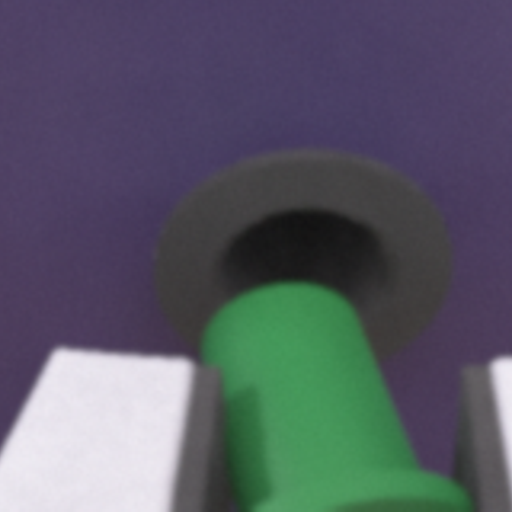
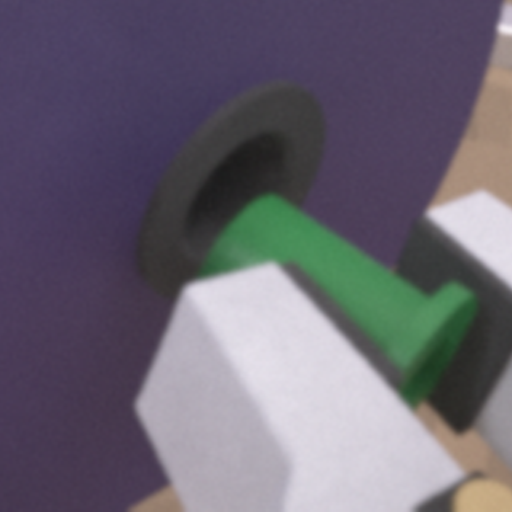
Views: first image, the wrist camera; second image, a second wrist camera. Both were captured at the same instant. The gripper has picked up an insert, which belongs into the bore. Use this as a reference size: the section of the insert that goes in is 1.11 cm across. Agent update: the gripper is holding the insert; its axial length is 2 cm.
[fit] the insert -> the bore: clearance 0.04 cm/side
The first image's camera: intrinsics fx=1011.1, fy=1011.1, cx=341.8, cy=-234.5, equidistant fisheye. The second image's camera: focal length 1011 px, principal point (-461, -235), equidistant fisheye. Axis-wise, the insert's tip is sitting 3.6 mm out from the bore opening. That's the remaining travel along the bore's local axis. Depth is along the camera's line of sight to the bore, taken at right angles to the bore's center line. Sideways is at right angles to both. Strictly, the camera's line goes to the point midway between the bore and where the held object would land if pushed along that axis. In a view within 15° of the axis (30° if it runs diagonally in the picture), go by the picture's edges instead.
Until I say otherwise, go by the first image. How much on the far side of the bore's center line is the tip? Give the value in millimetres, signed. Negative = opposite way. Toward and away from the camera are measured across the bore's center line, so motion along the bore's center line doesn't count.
2.7

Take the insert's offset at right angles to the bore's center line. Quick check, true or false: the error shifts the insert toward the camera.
False

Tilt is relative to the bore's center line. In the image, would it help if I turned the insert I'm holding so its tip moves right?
Yes

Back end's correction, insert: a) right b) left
b
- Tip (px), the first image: (281, 342)
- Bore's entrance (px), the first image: (305, 280)
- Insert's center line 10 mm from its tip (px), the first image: (313, 446)
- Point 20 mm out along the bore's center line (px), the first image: (332, 497)
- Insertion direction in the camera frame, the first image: [-0.10, -0.19, 0.98]
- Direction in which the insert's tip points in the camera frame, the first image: [-0.24, -0.19, 0.95]
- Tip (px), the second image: (239, 253)
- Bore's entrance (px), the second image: (240, 198)
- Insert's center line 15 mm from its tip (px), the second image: (367, 347)
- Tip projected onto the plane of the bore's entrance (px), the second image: (215, 231)
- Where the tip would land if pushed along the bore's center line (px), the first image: (278, 310)
